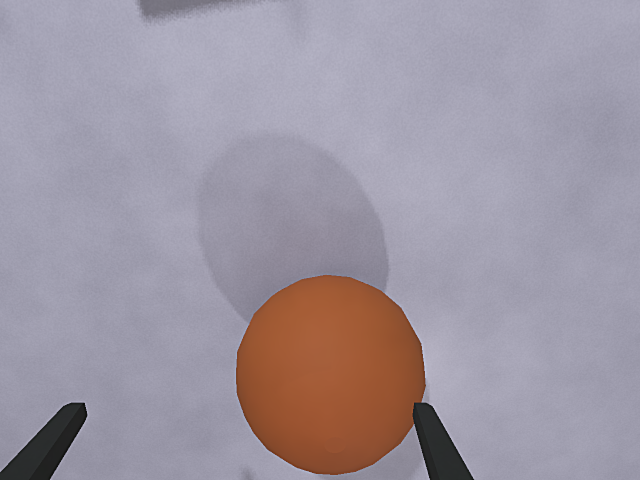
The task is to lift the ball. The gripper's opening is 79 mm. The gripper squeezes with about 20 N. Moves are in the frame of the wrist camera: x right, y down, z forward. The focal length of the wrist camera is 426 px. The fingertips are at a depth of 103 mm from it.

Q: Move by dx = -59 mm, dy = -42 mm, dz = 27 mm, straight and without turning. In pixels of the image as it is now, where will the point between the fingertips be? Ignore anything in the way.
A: (74, 236)

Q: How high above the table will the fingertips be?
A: 41 mm

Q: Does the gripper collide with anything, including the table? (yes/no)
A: no

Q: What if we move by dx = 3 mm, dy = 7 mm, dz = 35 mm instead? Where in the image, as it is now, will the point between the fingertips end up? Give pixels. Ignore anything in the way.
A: (277, 388)

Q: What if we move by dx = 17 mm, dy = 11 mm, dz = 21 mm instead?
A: (322, 418)

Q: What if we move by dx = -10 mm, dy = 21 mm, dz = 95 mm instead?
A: (263, 372)

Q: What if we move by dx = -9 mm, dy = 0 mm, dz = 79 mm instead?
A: (261, 335)

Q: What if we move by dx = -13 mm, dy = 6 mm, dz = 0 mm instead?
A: (196, 432)

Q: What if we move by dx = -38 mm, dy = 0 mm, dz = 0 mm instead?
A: (93, 408)

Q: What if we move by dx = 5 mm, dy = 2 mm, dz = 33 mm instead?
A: (282, 373)
